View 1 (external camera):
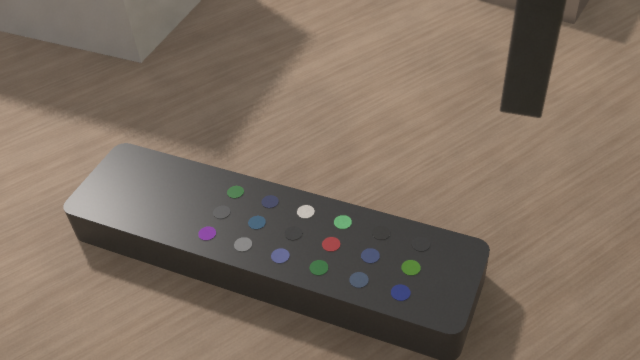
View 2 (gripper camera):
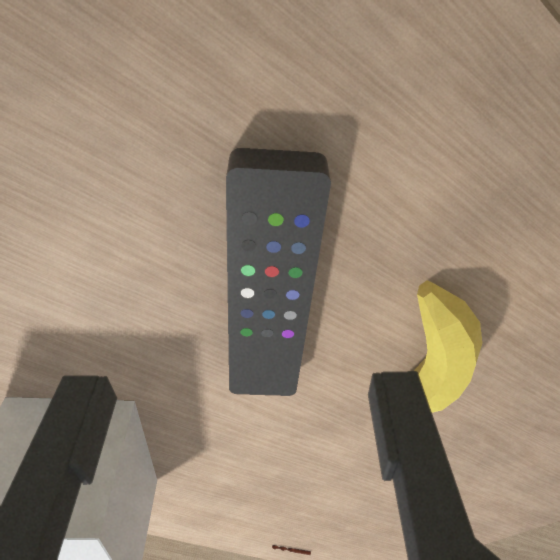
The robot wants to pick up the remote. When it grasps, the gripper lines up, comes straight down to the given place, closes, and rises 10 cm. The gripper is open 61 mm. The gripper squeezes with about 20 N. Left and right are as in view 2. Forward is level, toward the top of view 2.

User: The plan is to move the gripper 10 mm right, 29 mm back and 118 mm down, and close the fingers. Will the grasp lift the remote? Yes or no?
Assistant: Yes

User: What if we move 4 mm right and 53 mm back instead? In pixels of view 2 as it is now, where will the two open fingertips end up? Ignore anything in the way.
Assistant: (167, 480) and (358, 478)

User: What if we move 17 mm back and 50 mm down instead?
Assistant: (164, 290) and (340, 287)

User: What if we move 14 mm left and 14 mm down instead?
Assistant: (75, 340) and (308, 337)

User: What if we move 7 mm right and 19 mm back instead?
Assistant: (157, 427) and (385, 424)
